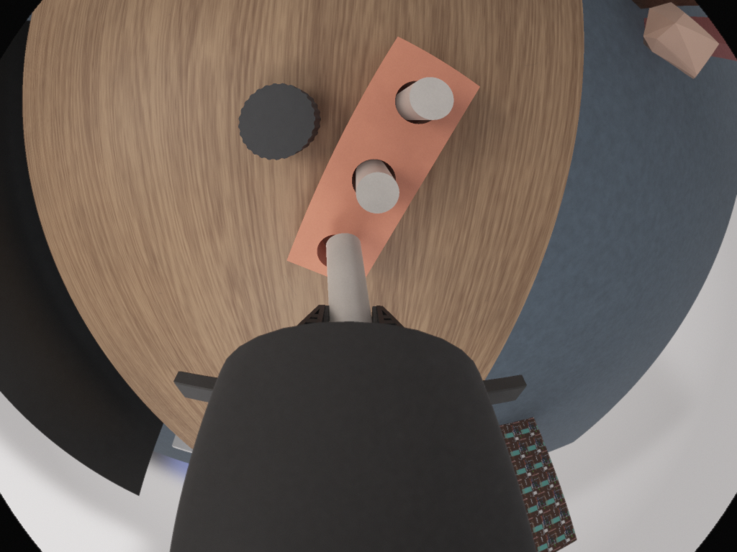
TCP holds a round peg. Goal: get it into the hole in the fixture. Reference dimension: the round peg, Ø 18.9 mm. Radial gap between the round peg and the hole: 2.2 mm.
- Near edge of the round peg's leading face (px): [346, 233]

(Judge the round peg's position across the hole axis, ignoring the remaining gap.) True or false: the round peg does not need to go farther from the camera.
False

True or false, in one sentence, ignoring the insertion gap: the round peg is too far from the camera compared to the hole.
False, it is not too far from the camera.

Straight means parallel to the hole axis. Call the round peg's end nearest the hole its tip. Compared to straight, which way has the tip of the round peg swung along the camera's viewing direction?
Toward the camera

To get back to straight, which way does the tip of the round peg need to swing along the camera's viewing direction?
Away from the camera
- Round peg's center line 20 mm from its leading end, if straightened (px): [341, 263]

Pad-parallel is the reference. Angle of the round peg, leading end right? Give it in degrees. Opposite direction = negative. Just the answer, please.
-6

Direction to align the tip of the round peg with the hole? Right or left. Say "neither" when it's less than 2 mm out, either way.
Left

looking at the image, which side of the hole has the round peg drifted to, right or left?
right

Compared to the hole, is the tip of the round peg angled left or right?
Left.

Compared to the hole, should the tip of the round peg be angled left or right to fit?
Right.
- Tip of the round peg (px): [343, 245]
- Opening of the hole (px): [336, 252]
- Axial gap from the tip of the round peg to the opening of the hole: 9.1 mm
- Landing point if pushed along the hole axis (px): [344, 238]
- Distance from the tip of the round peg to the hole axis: 10.4 mm
